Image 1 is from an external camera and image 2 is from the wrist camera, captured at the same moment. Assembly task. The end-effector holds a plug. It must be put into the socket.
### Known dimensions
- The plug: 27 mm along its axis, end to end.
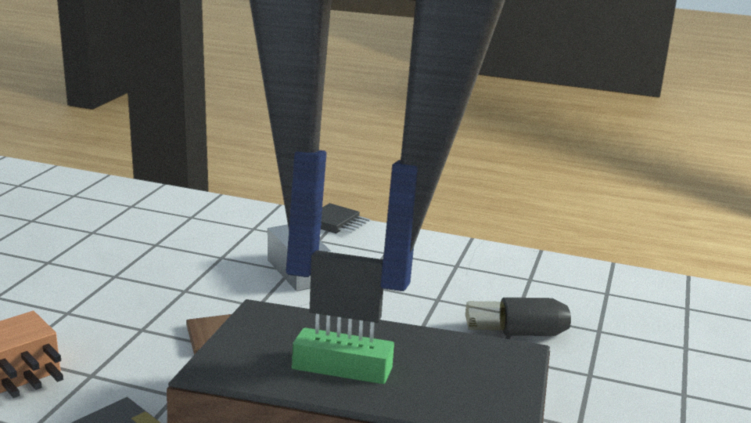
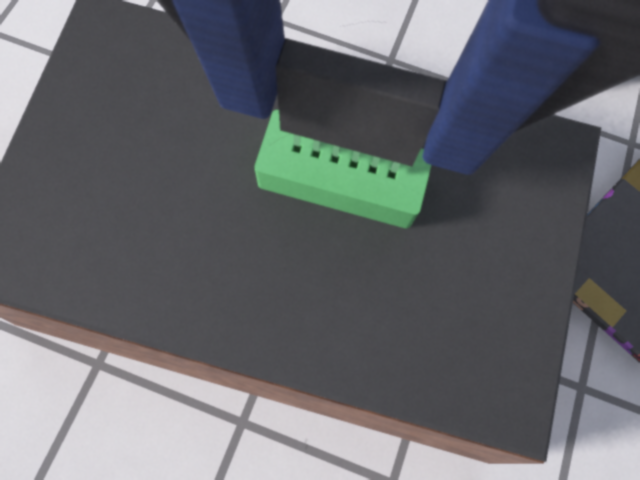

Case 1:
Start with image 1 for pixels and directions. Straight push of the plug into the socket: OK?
Yes. It's lined up and straight, so guide it straight in.
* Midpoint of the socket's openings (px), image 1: (343, 342)
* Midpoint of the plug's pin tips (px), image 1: (344, 337)
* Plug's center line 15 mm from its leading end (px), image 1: (346, 293)
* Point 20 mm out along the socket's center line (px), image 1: (347, 283)
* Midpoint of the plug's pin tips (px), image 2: (345, 156)
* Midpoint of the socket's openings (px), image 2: (344, 160)
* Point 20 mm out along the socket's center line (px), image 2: (354, 106)
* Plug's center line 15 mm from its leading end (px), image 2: (353, 115)
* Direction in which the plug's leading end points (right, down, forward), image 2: [-0.04, 0.27, 0.96]
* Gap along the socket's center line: 1.9 mm
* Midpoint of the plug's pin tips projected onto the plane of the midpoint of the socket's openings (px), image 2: (344, 160)
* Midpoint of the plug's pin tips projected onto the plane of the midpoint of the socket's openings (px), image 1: (343, 343)

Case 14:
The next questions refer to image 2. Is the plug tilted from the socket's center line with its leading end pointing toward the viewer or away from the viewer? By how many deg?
0°
